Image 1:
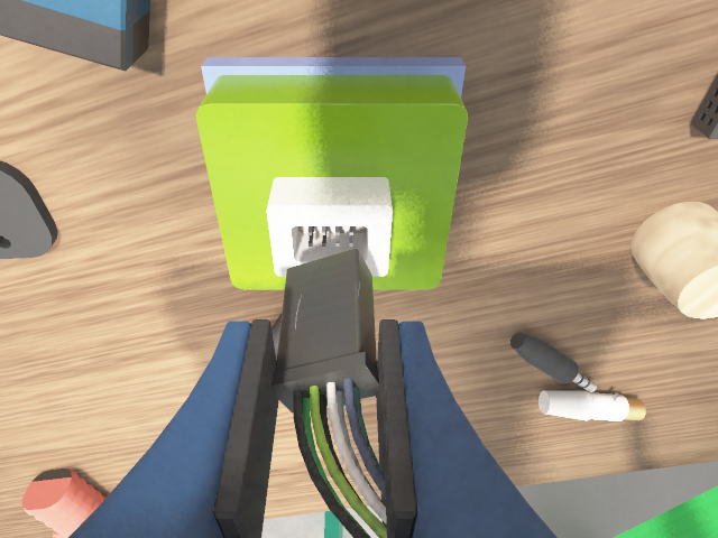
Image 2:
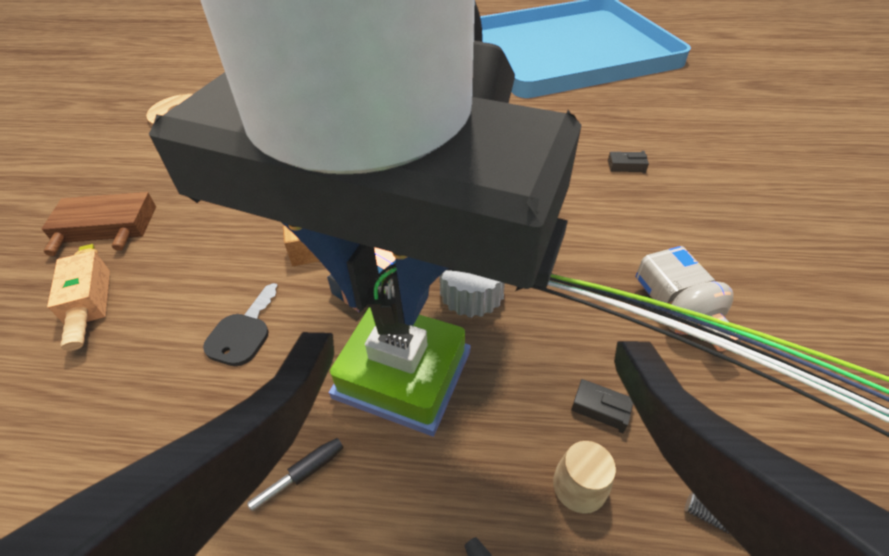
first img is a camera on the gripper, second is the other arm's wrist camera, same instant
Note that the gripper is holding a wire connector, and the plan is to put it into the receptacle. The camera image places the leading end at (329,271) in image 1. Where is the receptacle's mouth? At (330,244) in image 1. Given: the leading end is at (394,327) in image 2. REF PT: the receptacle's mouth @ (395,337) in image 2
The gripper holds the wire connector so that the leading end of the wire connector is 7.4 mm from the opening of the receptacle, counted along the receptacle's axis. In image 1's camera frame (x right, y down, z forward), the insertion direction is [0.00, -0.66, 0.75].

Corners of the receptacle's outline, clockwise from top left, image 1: (290,226), (368,226), (367,261), (294,261)
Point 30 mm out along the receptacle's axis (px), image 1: (324,381)
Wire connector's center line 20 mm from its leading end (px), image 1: (326,374)
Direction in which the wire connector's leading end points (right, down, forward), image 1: [-0.01, -0.72, 0.69]
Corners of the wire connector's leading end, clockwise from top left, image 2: (378,319), (410,318), (409,334), (377,335)
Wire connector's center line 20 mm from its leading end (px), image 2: (387,298)
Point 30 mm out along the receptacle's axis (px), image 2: (388,290)
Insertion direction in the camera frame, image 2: [0.03, 0.68, 0.74]
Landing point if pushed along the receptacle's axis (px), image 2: (395,337)
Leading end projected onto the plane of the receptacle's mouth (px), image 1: (330,245)
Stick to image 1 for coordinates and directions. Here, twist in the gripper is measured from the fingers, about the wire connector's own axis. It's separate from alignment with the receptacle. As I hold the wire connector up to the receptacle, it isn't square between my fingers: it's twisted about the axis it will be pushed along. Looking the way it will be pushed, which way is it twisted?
Counterclockwise
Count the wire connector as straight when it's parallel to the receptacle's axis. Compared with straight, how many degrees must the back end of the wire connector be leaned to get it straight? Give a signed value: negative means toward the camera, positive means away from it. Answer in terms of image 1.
-5°
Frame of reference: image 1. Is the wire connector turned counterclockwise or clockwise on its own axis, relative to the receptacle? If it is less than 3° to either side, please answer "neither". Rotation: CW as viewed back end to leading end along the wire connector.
Counterclockwise
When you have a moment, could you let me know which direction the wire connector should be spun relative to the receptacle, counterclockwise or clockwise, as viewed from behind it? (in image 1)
Clockwise
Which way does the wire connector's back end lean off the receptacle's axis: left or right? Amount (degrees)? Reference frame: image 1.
Right, 1°
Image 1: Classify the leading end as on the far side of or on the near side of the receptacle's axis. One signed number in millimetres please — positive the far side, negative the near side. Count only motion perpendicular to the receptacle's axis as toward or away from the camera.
0.1
